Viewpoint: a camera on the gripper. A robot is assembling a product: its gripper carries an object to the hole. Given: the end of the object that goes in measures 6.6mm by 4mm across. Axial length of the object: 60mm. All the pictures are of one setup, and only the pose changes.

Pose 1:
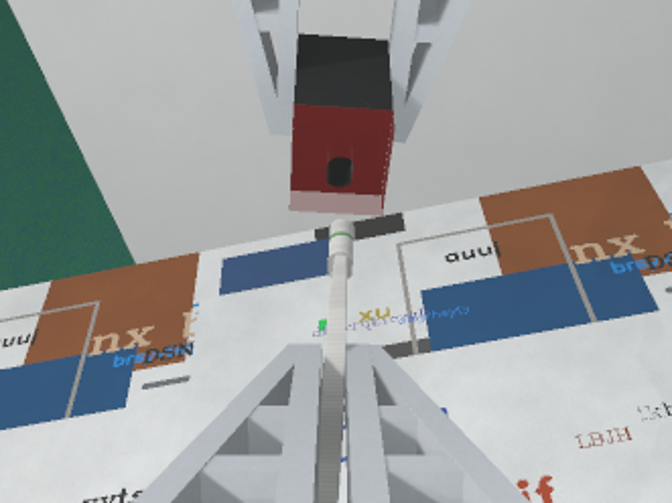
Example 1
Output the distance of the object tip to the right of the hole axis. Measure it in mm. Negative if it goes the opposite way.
0
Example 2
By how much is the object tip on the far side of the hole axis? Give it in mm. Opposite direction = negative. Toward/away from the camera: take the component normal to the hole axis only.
-4
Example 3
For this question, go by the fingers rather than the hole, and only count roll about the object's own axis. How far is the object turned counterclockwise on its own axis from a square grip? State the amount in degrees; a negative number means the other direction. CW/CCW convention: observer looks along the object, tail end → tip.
0.0
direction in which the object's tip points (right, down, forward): [0.02, -0.75, 0.66]

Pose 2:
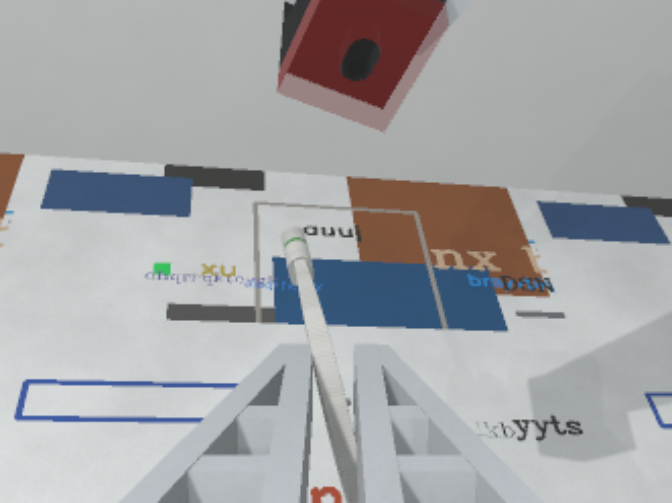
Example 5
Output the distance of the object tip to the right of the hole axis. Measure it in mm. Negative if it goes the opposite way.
-10
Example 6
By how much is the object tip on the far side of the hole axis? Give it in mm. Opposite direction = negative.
29
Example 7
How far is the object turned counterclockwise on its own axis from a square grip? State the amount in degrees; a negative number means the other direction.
5.2
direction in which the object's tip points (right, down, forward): [-0.21, -0.71, 0.67]

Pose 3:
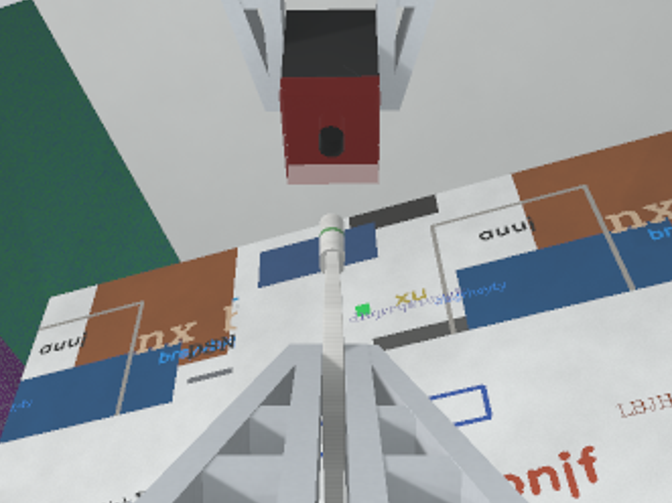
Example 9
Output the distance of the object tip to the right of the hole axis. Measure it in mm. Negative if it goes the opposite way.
0
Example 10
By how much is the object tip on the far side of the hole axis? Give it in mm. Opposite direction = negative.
-4
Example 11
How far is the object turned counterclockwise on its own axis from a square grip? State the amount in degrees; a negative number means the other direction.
0.0
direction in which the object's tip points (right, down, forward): [-0.03, -0.78, 0.62]

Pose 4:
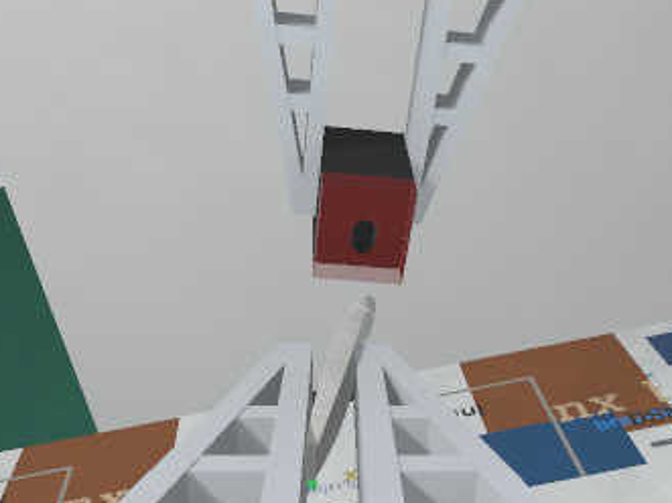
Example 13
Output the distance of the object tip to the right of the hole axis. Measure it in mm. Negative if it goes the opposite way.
-1
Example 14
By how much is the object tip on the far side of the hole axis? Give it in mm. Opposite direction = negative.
3
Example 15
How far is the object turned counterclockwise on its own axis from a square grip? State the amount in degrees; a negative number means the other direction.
-5.4
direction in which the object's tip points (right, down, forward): [0.11, -0.27, 0.96]
